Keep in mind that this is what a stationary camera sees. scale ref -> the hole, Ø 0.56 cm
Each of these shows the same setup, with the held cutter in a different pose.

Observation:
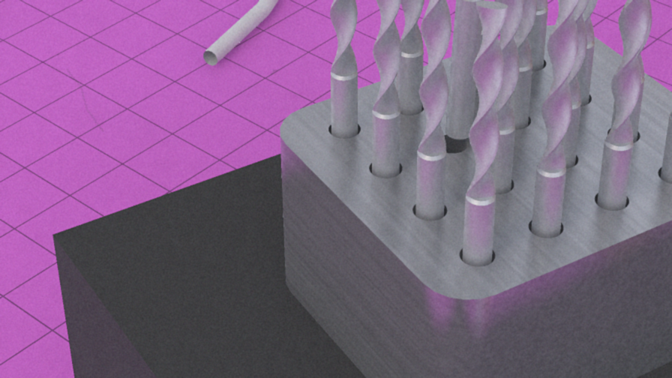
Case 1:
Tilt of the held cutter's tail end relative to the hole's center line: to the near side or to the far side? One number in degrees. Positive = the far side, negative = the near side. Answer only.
4
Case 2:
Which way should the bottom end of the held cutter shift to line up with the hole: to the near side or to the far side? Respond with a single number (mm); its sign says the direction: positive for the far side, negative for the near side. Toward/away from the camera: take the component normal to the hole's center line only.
-1.6
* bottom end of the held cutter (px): (458, 134)
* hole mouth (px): (451, 143)

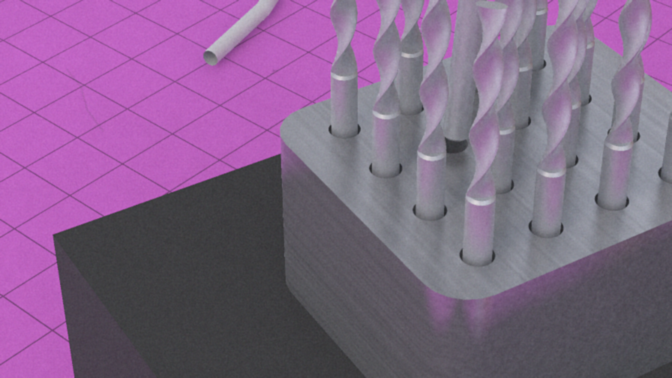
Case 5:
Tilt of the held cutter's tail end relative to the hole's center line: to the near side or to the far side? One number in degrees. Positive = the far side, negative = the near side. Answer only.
9
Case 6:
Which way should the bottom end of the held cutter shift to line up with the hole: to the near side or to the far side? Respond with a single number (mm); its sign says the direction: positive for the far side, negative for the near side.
0.9
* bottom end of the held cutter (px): (455, 136)
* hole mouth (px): (451, 143)

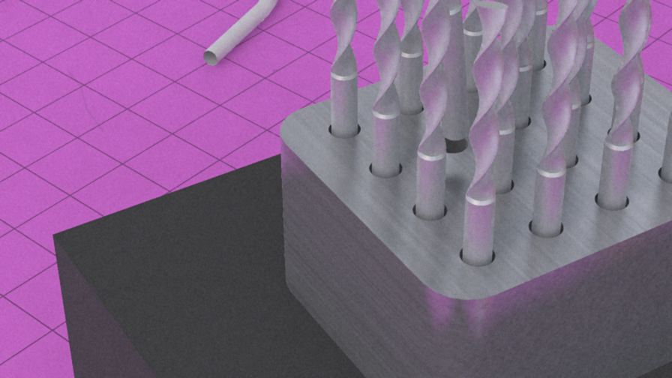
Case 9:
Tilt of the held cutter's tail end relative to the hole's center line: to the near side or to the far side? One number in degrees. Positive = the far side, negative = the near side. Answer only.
-7
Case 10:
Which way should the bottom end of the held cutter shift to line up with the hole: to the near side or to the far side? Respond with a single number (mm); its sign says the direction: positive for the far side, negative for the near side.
3.7
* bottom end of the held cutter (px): (455, 133)
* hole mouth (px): (451, 143)
